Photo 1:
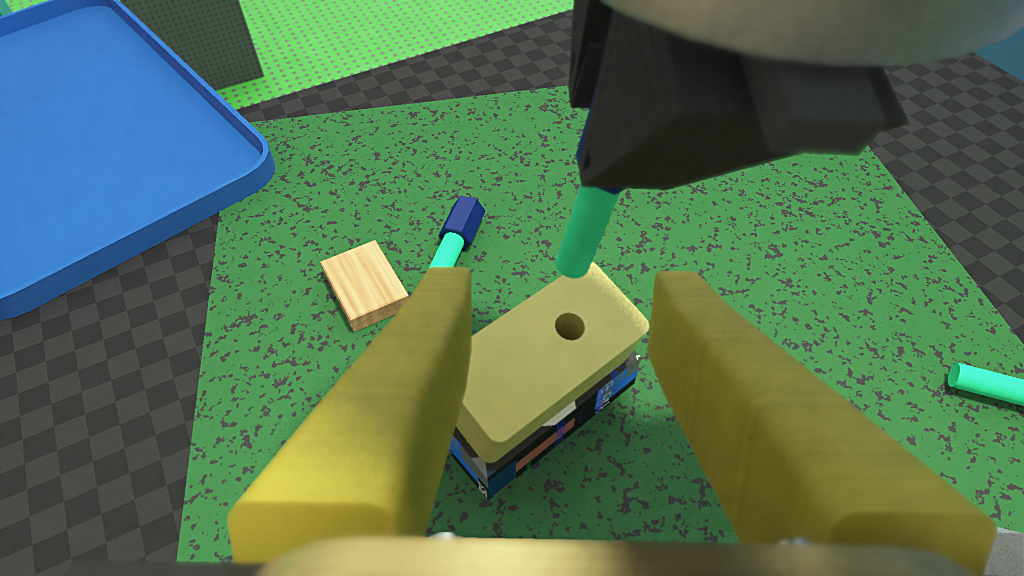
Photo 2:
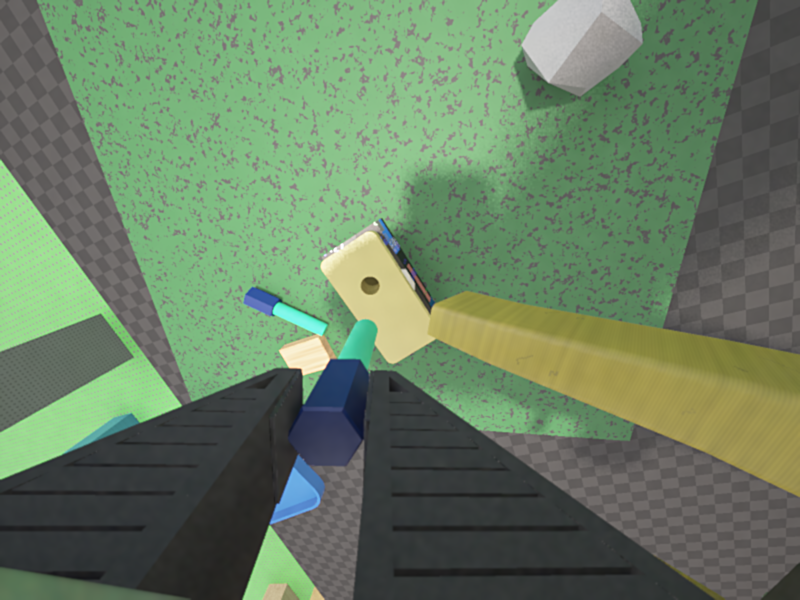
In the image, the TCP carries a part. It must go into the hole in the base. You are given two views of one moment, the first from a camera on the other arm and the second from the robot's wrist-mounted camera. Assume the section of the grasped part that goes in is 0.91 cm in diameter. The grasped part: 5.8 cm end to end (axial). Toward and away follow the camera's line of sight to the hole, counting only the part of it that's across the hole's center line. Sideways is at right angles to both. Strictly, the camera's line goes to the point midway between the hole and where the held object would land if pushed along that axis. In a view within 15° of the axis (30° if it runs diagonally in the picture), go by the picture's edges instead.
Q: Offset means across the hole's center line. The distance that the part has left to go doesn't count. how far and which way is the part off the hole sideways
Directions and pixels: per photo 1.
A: 7.0 mm left
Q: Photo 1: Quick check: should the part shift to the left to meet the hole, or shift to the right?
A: It should shift to the right.
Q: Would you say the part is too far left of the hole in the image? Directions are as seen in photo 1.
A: Yes
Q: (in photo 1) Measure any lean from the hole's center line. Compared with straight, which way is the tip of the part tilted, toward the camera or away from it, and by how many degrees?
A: Toward the camera, 3°
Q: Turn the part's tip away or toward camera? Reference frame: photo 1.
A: away
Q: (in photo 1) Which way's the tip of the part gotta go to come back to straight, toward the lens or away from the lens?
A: Away
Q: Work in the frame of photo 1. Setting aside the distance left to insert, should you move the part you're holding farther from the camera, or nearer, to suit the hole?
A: Farther
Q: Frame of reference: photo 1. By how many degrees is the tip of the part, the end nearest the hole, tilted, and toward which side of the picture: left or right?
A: 2° to the right
